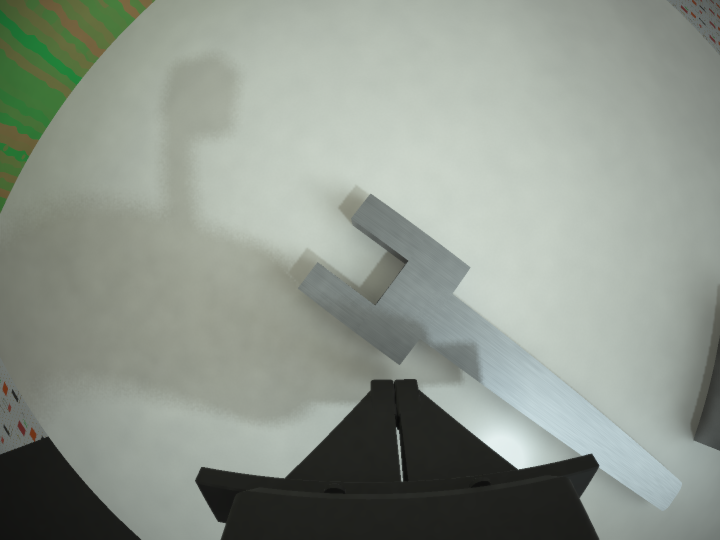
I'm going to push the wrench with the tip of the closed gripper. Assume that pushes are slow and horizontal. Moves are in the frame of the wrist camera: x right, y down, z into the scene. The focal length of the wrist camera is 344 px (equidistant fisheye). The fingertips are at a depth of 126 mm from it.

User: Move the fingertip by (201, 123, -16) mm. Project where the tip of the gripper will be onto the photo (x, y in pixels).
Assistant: (681, 522)

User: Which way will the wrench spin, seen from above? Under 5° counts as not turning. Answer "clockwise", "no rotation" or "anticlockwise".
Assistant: no rotation
